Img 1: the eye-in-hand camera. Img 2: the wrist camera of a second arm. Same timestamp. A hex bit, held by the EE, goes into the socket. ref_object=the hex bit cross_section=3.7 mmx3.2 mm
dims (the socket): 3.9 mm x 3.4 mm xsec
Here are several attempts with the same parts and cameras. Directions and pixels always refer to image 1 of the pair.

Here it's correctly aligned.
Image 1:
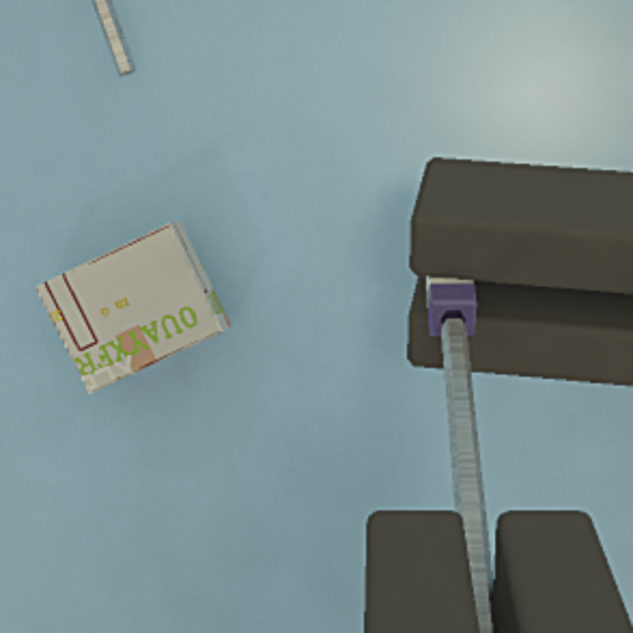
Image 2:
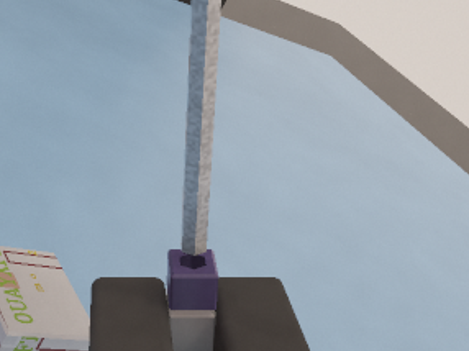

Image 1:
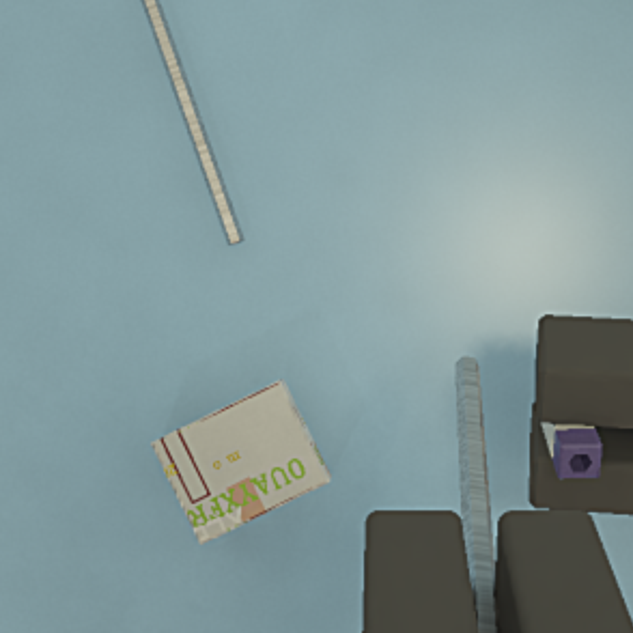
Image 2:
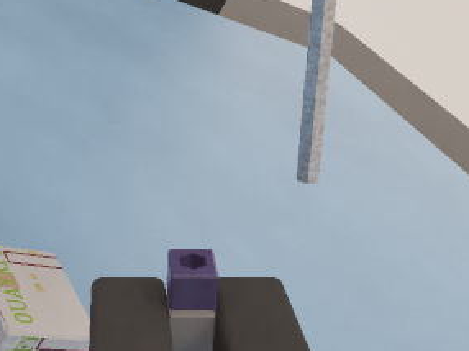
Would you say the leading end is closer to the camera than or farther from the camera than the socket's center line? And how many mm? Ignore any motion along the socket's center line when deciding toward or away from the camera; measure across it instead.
23.3 mm closer

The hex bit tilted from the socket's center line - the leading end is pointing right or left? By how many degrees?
4° right

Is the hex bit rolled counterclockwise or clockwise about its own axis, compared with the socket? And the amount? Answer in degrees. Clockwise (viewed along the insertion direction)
10° clockwise

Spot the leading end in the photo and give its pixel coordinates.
x=467, y=365

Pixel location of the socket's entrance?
x=580, y=463

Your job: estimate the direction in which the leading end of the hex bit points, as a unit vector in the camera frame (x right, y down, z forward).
[0.01, -0.45, 0.89]

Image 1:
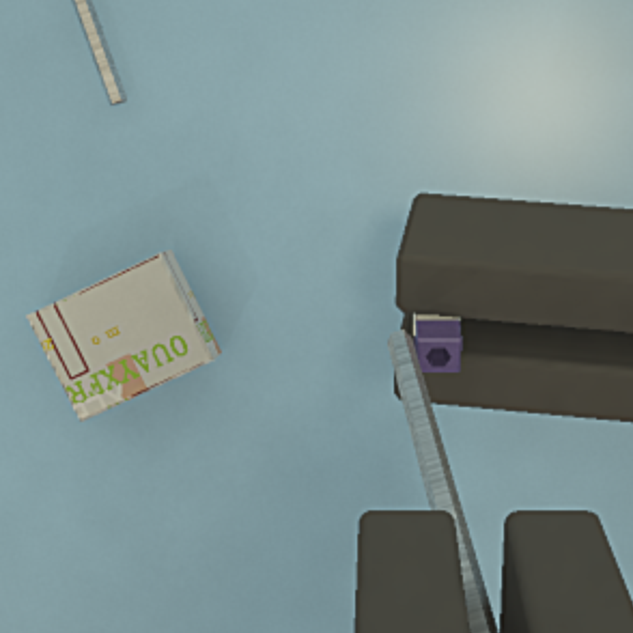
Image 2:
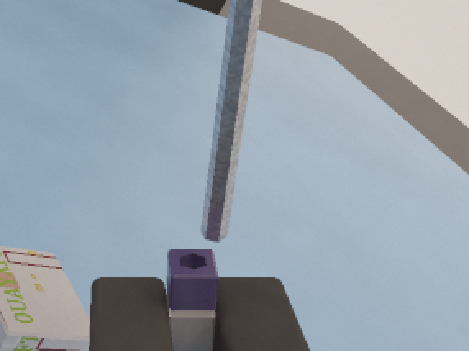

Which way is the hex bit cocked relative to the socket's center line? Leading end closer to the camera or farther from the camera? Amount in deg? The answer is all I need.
2° farther

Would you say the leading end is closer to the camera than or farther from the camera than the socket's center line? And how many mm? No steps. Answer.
3.7 mm closer

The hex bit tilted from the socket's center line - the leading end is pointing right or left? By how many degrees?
8° left

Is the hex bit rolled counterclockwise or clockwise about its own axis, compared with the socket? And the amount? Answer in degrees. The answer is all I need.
15° counterclockwise

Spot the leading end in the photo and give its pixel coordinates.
x=399, y=339

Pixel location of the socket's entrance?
x=438, y=357

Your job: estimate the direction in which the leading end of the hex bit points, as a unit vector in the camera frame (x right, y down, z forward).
[-0.15, -0.53, 0.84]

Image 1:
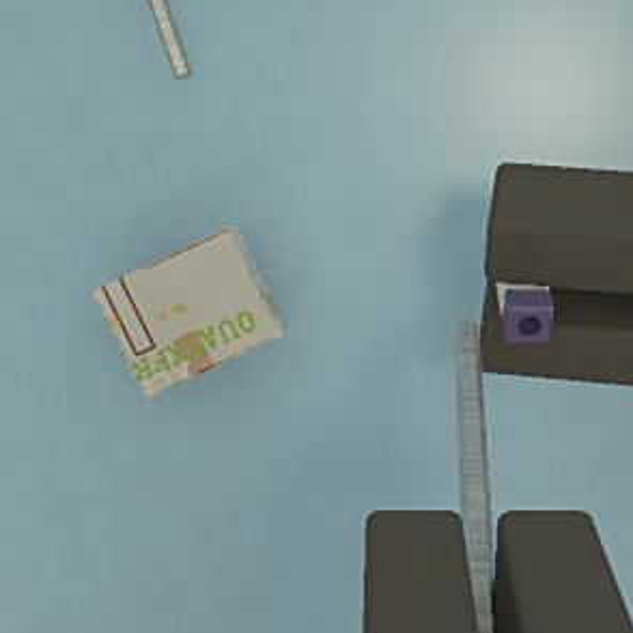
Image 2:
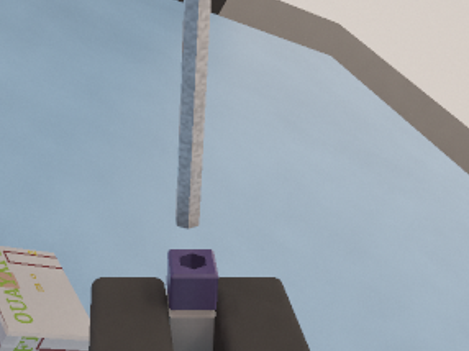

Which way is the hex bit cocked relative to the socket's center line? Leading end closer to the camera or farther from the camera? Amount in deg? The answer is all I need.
0°

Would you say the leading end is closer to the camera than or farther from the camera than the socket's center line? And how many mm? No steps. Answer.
1.7 mm closer

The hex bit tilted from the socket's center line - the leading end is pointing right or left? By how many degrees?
2° right

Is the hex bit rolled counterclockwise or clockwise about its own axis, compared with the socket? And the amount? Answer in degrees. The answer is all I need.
0°

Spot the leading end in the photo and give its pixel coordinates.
x=466, y=326

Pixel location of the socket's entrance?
x=529, y=326

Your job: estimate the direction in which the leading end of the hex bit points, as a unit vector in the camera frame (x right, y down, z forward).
[0.01, -0.56, 0.83]

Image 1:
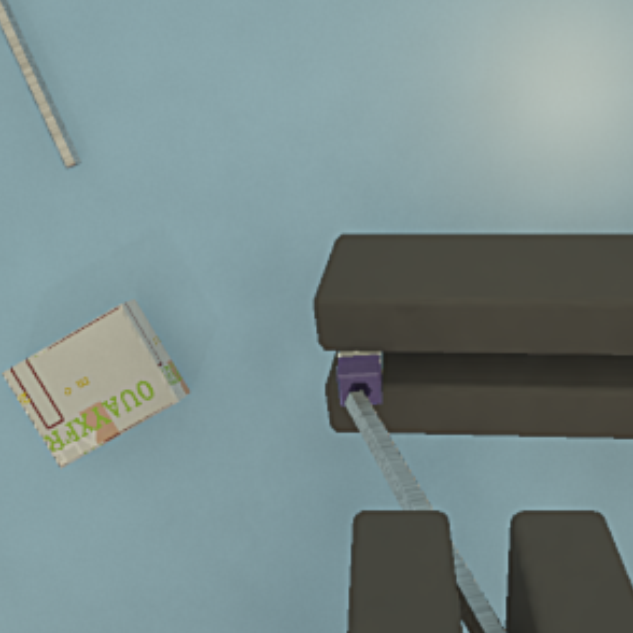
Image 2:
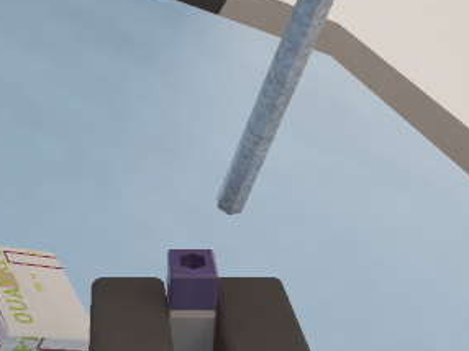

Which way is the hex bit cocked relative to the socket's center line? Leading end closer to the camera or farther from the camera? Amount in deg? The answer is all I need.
14° farther

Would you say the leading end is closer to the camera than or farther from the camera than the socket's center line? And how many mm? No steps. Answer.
4.2 mm closer

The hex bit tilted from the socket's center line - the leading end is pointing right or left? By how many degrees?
13° left

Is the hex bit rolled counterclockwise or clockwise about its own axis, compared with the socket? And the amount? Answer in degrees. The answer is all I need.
3° clockwise

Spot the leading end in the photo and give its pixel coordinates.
x=356, y=400

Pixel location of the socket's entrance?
x=359, y=391

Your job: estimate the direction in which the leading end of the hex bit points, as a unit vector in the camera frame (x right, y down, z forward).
[-0.26, -0.35, 0.90]
